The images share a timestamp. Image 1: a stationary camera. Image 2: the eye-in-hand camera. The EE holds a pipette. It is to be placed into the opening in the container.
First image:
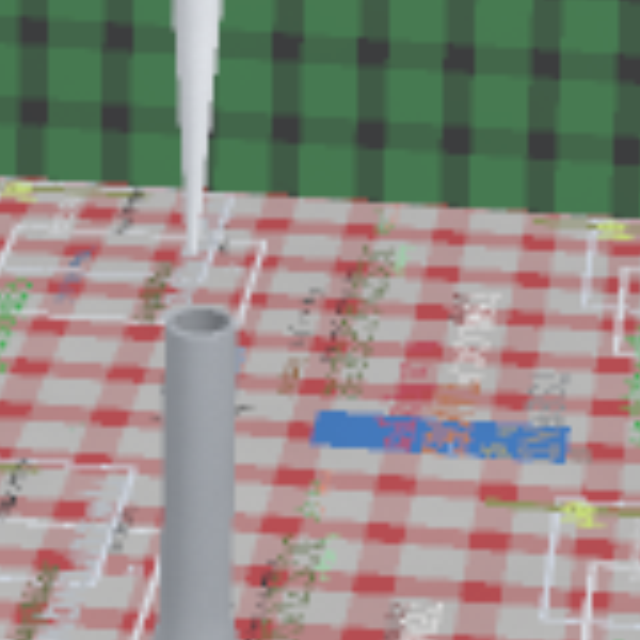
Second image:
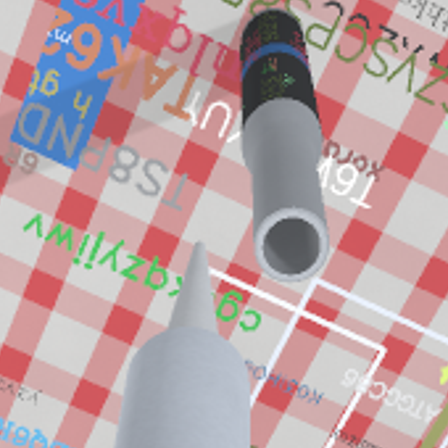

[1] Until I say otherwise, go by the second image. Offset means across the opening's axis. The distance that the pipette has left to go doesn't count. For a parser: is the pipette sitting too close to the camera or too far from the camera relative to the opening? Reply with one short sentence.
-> It is too close to the camera.
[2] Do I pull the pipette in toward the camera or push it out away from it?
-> Push it out away from the camera, 6.1 mm.
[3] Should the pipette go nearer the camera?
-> No
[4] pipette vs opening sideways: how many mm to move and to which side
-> 12.7 mm, right
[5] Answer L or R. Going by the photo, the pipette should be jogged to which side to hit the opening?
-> R
